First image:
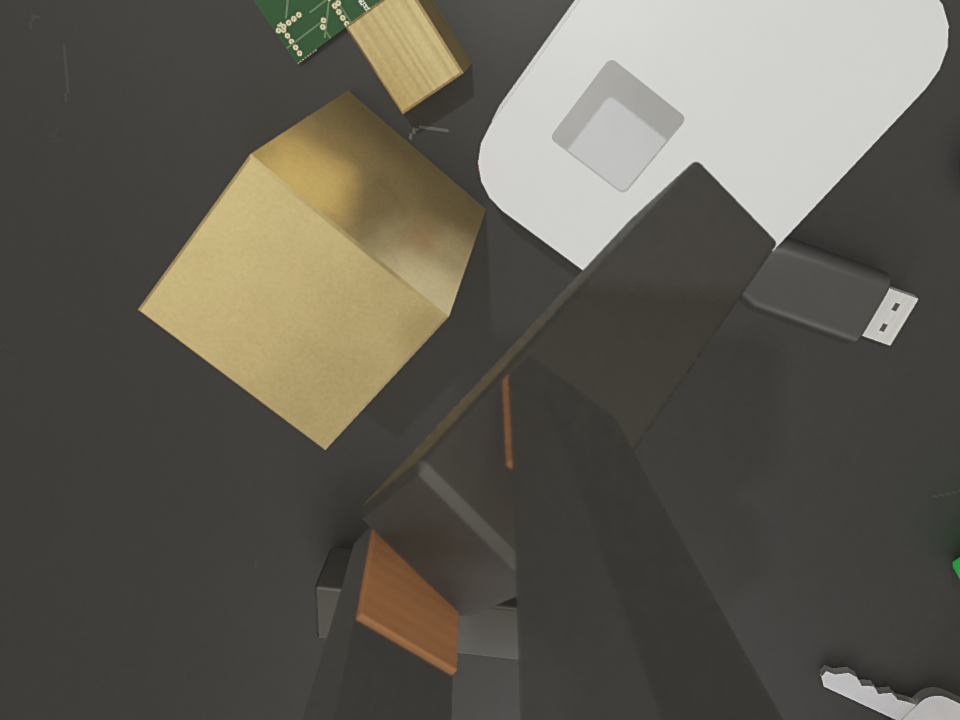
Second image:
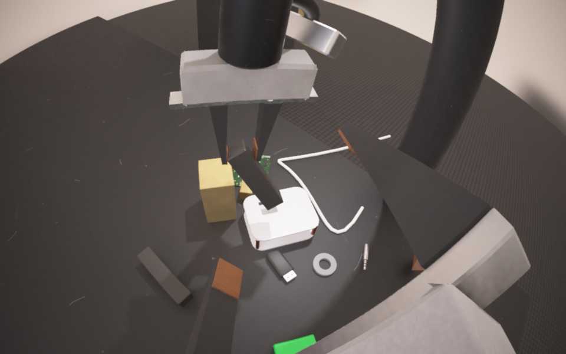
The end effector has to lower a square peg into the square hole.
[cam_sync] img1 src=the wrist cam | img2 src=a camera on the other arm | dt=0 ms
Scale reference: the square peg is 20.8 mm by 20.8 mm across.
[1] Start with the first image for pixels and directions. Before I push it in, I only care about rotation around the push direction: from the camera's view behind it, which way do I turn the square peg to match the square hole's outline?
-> Counterclockwise
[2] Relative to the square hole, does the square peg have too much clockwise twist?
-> Yes.
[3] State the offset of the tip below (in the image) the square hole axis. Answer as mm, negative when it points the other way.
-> 11
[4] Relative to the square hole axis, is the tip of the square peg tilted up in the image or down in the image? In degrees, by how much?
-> 14° up
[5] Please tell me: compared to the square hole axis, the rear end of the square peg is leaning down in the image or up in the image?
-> Down
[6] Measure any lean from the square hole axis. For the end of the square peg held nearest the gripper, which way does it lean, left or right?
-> left
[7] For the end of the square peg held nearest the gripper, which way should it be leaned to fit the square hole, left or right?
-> right
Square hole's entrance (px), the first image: (617, 128)
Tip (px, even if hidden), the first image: (701, 230)
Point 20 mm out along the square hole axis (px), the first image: (621, 147)
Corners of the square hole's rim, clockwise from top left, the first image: (610, 56), (687, 118), (623, 195), (549, 138)
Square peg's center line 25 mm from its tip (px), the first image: (643, 301)
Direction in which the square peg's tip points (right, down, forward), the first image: [0.54, -0.57, 0.62]
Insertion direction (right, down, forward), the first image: [0.10, -0.43, 0.90]
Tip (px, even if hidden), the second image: (274, 200)
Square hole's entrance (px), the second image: (268, 206)
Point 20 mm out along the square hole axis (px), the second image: (268, 197)
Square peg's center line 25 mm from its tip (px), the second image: (263, 187)
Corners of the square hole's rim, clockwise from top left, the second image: (257, 202), (273, 198), (278, 211), (262, 215)
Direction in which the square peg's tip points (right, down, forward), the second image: [0.43, 0.64, 0.64]
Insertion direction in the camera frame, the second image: [-0.10, 0.65, 0.75]
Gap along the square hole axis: 38 mm
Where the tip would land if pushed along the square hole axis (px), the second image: (271, 218)
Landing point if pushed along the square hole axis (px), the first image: (680, 179)
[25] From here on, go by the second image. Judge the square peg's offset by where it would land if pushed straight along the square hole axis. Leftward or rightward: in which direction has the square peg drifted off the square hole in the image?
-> Rightward
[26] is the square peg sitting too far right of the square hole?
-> yes
